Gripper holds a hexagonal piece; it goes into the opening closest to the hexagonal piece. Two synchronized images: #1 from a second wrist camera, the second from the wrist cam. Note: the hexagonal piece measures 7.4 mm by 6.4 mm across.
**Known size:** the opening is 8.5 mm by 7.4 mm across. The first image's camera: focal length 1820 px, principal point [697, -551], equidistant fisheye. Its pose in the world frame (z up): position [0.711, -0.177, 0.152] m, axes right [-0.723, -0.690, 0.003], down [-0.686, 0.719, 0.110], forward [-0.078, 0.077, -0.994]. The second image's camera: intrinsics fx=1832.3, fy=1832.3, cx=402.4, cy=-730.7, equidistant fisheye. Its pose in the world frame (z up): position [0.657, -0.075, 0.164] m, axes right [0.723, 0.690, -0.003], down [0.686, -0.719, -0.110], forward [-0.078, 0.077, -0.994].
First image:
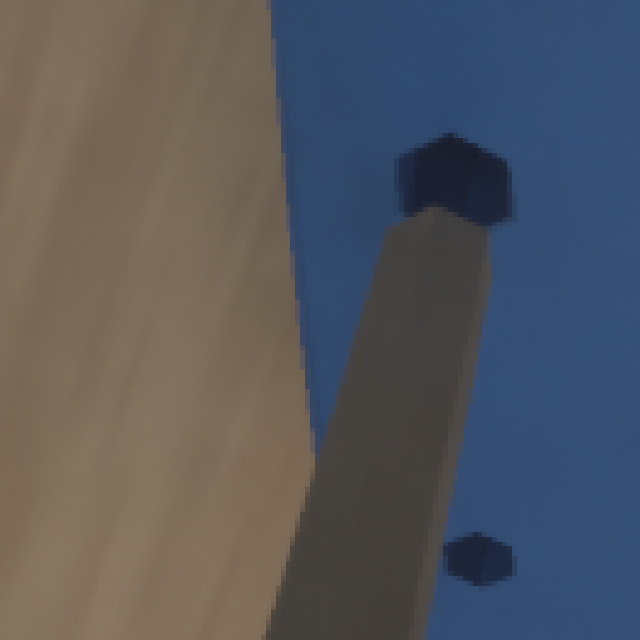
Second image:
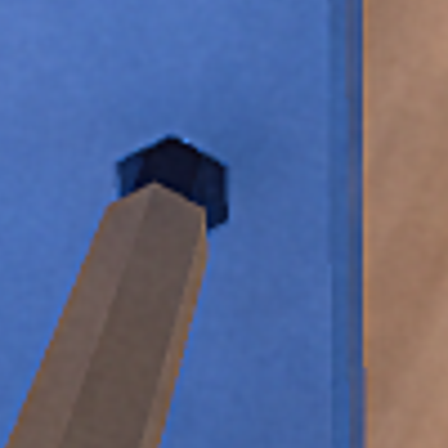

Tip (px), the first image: [439, 254]
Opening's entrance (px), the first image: [453, 189]
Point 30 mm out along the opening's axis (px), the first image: [387, 460]
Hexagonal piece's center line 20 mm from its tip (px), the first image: [394, 441]
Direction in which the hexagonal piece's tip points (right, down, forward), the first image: [0.00, -0.11, 0.99]
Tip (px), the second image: [157, 233]
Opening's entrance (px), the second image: [172, 192]
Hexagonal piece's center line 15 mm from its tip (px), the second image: [123, 333]
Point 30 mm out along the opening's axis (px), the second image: [105, 395]
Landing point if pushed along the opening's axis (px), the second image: [172, 188]
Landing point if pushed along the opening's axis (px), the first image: [454, 193]
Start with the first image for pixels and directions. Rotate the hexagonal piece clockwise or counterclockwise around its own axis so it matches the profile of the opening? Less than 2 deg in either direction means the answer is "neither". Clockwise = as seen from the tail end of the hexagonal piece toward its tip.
neither
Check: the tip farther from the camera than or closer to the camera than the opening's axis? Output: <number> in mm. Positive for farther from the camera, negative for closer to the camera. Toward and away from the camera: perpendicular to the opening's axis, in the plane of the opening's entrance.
0
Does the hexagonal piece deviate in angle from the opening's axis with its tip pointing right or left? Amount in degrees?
0 deg
